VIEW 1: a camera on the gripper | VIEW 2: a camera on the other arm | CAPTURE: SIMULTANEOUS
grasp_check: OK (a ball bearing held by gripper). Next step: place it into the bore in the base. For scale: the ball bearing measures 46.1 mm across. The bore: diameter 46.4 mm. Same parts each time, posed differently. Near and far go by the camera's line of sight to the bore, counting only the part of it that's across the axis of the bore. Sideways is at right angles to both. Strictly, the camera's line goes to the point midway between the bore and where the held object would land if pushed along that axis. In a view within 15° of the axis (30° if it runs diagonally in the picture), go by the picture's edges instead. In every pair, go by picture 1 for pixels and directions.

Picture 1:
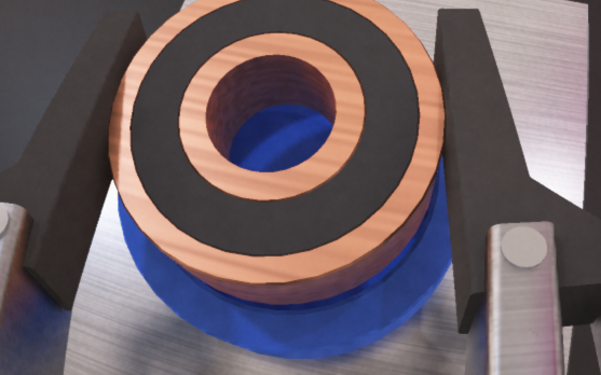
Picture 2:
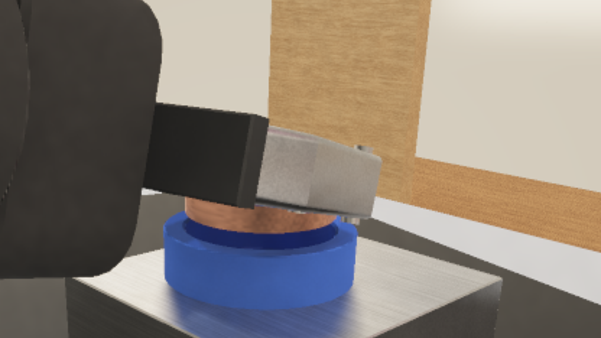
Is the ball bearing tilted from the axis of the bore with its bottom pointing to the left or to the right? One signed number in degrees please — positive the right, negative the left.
0
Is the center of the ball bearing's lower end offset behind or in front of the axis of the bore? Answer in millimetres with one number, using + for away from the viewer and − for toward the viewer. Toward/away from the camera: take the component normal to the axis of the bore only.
0.0
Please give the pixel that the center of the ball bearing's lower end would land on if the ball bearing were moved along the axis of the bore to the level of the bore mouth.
(289, 165)

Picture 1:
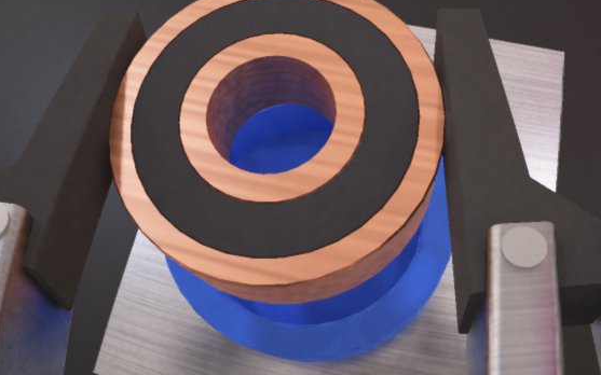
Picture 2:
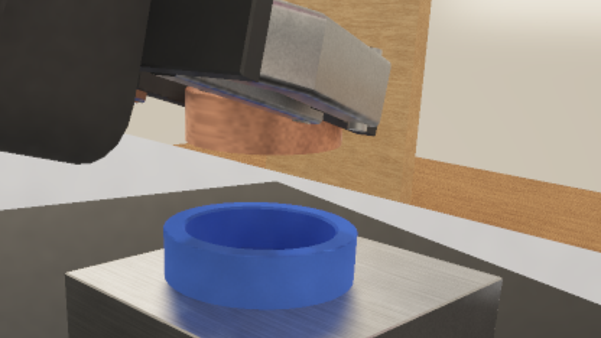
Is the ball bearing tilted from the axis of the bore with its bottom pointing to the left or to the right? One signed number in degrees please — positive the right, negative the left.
0
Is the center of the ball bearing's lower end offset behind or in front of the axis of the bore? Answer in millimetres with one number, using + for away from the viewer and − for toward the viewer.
0.0
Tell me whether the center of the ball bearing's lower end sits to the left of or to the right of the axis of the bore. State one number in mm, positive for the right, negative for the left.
0.0
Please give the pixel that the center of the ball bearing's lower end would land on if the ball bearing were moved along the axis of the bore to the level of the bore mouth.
(304, 205)

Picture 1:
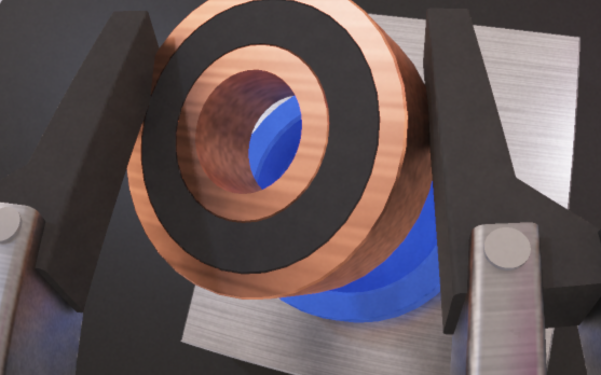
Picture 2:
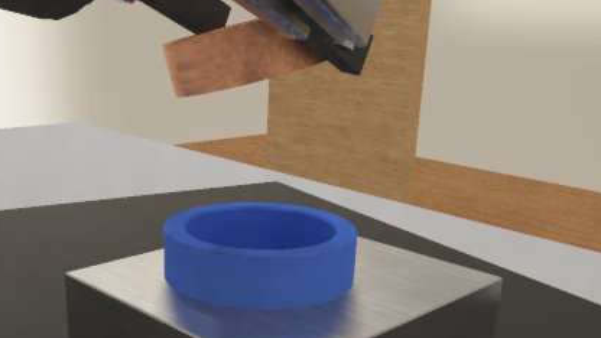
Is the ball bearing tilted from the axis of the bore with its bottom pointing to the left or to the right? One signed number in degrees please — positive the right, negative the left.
13
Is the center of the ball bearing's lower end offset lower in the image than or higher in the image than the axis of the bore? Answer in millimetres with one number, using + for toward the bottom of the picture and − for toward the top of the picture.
4.0
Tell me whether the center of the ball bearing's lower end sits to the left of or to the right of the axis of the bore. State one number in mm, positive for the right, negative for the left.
-1.1
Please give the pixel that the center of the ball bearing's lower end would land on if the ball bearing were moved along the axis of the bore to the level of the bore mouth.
(345, 209)

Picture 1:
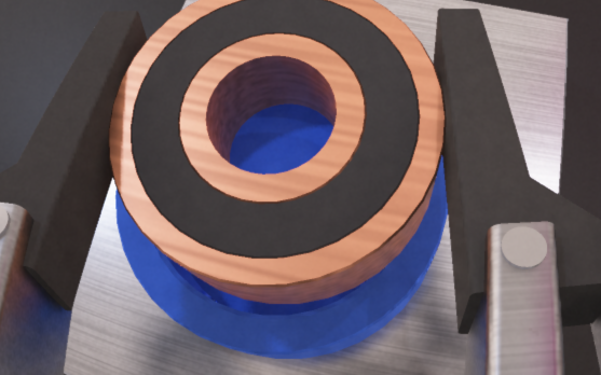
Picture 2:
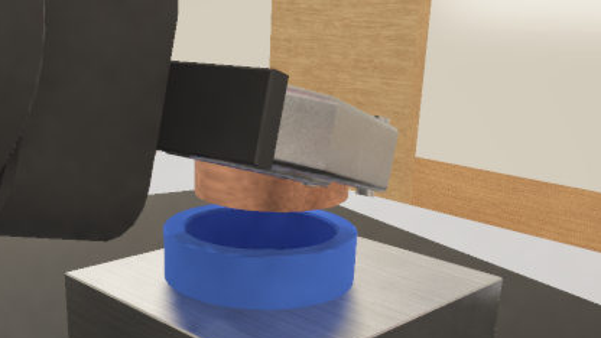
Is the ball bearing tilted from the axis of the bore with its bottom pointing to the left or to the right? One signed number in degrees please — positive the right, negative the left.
0
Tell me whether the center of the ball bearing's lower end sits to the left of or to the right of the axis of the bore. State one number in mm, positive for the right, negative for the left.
3.1
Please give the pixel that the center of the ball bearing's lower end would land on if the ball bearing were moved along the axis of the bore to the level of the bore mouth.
(294, 179)
